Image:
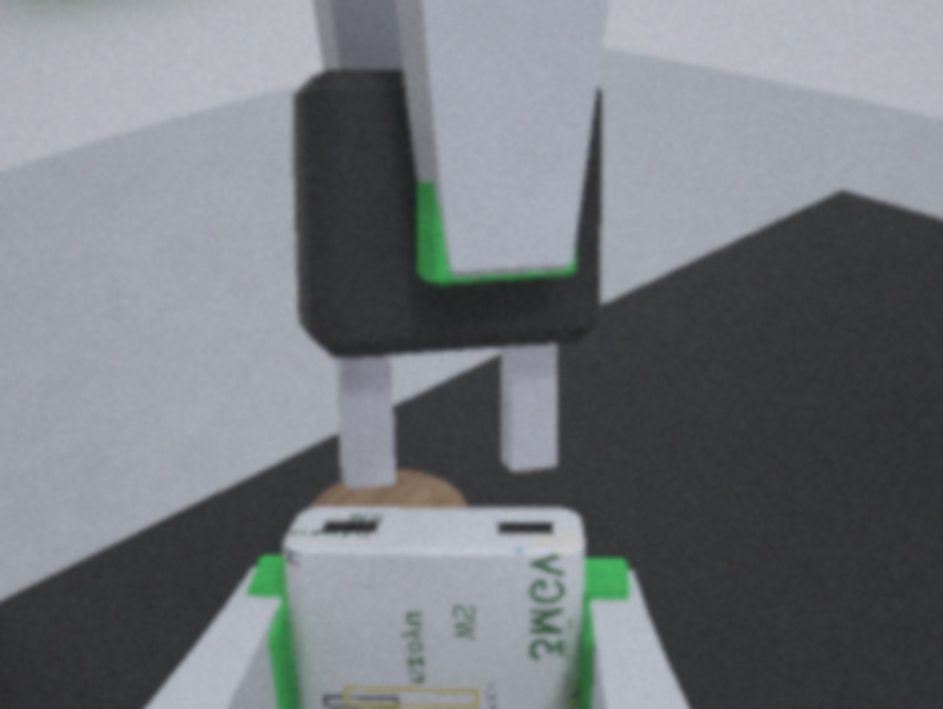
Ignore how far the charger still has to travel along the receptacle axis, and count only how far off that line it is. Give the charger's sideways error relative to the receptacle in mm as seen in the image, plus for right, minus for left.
+1.8 mm
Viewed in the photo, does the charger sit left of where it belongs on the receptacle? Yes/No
No
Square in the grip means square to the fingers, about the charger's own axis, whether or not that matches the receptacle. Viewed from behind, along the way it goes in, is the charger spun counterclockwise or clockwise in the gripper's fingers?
clockwise
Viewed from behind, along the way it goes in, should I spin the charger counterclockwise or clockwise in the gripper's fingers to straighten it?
counterclockwise
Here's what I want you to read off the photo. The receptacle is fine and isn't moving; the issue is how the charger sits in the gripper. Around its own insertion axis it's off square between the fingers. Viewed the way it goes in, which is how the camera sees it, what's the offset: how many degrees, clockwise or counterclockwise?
8 degrees clockwise
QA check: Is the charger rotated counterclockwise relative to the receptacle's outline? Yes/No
Yes
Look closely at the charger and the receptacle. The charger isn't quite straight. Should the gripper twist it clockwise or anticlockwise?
clockwise
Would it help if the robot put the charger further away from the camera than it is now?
No
